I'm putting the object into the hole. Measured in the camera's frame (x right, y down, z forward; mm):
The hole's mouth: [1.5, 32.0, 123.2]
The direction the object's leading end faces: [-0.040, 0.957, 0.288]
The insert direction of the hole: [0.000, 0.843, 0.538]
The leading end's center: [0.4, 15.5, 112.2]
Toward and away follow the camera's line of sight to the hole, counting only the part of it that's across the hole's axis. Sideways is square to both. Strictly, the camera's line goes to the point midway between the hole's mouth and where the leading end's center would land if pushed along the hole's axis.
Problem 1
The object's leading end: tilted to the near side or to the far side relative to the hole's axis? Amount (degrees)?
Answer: 16° to the near side
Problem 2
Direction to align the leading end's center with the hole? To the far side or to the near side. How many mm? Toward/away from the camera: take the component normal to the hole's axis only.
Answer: 0.4 mm to the far side
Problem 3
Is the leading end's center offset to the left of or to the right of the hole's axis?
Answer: Left
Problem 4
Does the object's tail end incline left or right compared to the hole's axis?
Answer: Right
